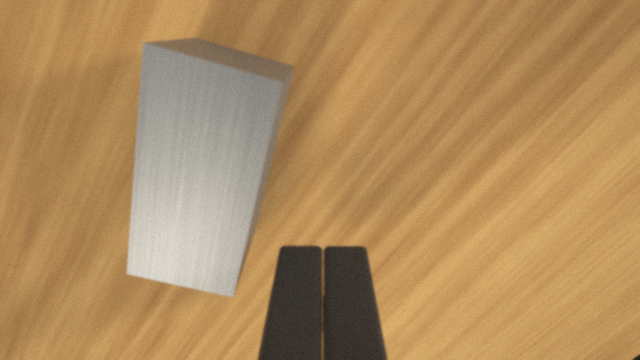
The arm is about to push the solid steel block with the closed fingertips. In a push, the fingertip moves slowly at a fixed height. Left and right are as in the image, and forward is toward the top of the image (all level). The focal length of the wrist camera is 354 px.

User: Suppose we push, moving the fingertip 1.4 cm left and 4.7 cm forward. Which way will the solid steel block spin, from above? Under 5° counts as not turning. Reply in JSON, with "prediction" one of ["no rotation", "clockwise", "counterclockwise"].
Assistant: {"prediction": "counterclockwise"}

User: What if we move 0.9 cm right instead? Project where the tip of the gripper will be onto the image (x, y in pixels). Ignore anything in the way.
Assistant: (357, 276)

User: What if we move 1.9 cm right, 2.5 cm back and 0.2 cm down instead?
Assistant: (387, 339)

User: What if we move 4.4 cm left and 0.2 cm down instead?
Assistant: (158, 270)

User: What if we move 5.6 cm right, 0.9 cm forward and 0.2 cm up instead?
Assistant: (551, 253)

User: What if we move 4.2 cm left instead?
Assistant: (163, 275)

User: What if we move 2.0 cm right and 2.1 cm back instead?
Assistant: (393, 336)
